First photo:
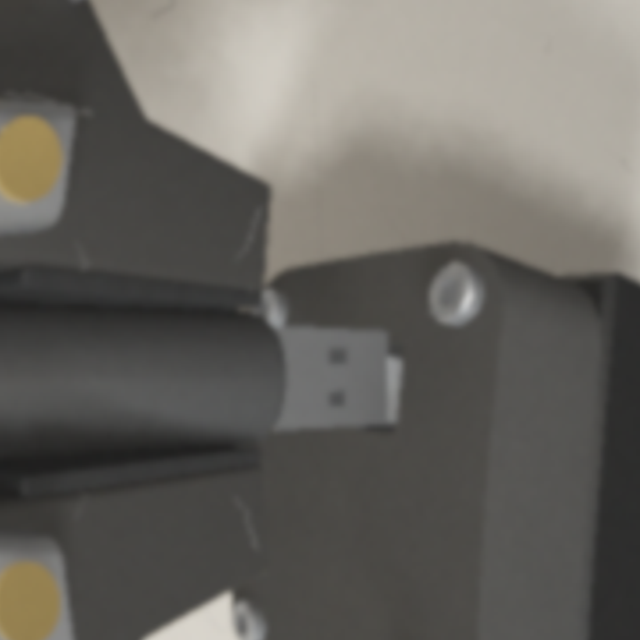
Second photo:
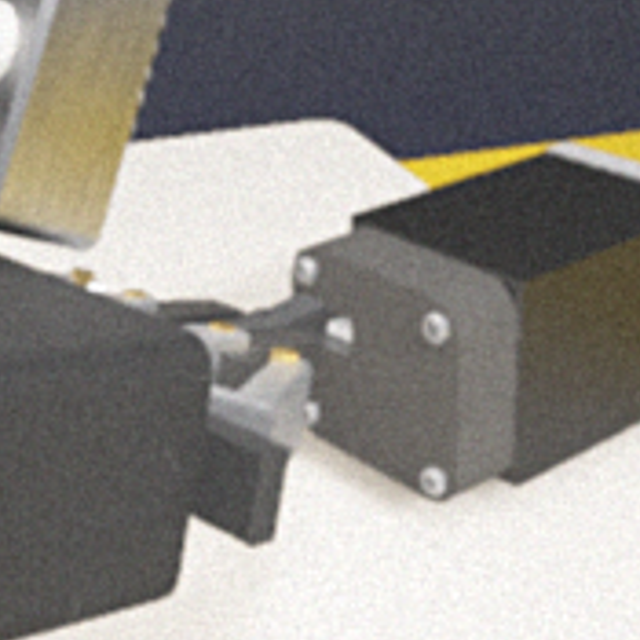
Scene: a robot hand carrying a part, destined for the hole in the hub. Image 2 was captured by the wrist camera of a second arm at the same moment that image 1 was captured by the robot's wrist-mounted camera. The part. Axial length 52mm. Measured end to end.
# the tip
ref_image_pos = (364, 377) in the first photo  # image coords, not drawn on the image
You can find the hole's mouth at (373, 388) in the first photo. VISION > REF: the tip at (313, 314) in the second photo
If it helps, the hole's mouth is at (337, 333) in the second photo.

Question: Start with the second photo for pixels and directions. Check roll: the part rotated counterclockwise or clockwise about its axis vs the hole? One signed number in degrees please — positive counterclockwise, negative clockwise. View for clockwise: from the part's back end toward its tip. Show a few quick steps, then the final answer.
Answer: Across its tip, its midline runs from (312, 297) to (314, 331)
Matched to the hole, that would run from (312, 297) to (314, 331)
So it's rolled about 0°
Answer: 0

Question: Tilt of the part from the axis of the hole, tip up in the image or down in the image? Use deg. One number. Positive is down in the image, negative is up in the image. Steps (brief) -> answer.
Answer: Tip at (313, 314)
10 mm back along its center line: (278, 332)
If it were straight, that would be at (274, 329)
The difference has a component of 4.5 px down in the image
At about 5.18 px/mm, that's 4.5 / 5.18 = 0.9 mm
Its back end leans asin(0.9 / 10) = 5° that way, so its tip points up in the image
Answer: -5

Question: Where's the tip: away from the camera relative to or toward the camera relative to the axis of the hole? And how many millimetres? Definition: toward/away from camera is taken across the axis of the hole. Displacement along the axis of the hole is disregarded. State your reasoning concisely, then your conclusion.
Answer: The second photo: tip at (313, 314), hole at (337, 333)
The first photo: tip at (364, 377), hole at (373, 388)
Let g be the gap along the axis, d the offset away from the second photo's camera, and s the offset downward in the second photo
s ≈ -5.2 mm
In the second photo it looks 3.1 mm out along the axis: 0.8 g + 0.6 d + 0.01 s = 3.1
In the first photo it looks -0.8 mm across the axis (down is positive): -0.81 d + 0.59 s = -0.8
Solving: g = 6.0 mm, d = -2.8 mm
Answer: 2.8 mm toward

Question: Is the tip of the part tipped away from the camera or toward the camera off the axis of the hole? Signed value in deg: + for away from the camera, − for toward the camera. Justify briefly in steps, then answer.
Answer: If it were straight, the part would be seen about 54° from end-on
It's seen about 49° from end-on
Its back end leans 54 - 49 = 5° toward the camera, so its tip points away from the camera
Answer: 5
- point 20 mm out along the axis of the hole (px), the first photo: (199, 362)
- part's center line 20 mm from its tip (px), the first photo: (162, 379)
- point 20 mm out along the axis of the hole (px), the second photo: (260, 363)
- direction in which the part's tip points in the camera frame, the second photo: [0.67, -0.28, 0.69]
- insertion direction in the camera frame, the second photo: [0.75, -0.22, 0.62]
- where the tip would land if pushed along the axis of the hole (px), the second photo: (336, 306)
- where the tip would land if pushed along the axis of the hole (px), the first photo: (412, 385)
